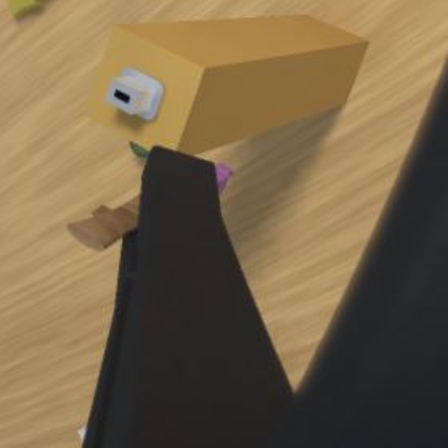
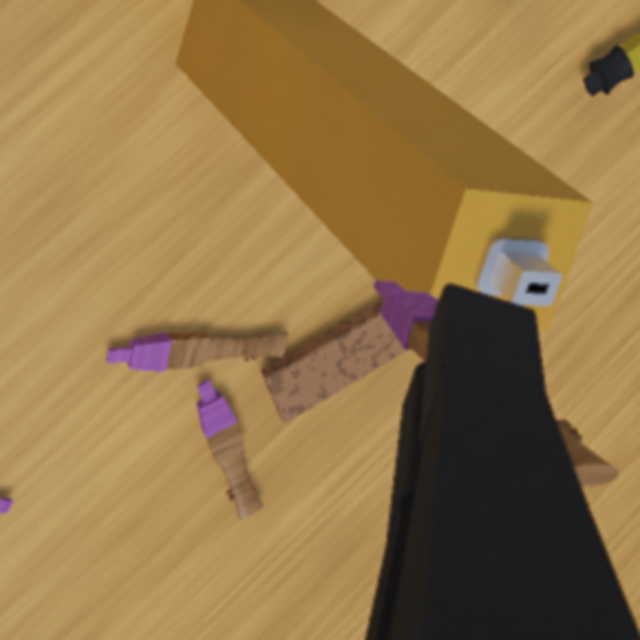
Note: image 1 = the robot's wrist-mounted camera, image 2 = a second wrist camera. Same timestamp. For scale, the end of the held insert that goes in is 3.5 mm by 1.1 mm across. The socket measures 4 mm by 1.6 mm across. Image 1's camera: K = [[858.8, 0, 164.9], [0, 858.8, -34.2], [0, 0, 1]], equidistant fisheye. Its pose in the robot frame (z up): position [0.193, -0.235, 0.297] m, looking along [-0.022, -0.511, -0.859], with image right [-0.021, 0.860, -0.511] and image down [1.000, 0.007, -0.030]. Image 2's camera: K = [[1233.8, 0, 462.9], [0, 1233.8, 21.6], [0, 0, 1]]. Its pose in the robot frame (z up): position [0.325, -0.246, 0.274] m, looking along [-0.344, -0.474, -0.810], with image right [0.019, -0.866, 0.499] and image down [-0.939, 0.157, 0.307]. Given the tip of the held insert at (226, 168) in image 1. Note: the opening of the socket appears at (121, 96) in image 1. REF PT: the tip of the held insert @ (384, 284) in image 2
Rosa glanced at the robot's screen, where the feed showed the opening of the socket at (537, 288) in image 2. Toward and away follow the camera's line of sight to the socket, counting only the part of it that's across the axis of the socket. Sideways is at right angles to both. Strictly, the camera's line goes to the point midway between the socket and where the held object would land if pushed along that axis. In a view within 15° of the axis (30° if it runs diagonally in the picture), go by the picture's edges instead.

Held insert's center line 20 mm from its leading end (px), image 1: (177, 193)
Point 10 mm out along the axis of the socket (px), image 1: (96, 100)
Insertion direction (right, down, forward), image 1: [0.51, 0.03, 0.86]
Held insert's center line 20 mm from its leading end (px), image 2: (456, 350)
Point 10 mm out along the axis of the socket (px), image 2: (573, 320)
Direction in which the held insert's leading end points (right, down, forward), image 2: [-0.51, -0.25, 0.82]
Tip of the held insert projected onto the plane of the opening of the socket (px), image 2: (369, 268)
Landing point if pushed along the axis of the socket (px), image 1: (237, 164)
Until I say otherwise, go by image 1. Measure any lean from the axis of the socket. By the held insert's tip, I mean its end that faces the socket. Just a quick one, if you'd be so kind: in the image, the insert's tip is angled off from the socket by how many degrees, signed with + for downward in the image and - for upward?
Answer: -3°
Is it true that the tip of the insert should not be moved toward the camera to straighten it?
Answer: Yes
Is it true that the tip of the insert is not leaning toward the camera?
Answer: No
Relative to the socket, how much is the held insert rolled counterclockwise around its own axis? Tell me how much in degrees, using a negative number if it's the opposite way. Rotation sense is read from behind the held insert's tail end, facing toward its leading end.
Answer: -1
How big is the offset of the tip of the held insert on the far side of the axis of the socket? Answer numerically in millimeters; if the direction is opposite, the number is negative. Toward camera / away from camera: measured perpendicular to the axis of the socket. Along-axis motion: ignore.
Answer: -24.0
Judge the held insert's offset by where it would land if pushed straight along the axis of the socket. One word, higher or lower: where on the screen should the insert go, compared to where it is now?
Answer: higher
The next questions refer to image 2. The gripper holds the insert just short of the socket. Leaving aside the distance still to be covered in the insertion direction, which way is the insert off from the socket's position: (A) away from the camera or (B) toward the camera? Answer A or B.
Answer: B
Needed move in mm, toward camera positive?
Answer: -28.0 mm
